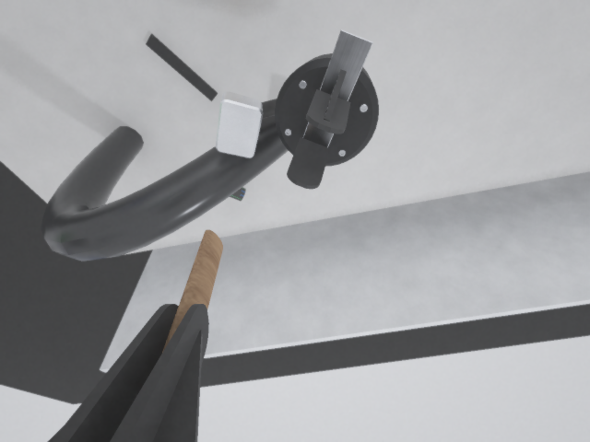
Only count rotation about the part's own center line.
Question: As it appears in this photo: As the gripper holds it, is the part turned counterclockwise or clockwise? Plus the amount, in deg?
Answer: counterclockwise, 12°
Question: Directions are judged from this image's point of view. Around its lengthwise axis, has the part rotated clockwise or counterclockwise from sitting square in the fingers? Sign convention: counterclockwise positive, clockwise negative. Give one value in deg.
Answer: 12
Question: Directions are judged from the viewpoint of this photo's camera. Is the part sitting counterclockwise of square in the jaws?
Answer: yes
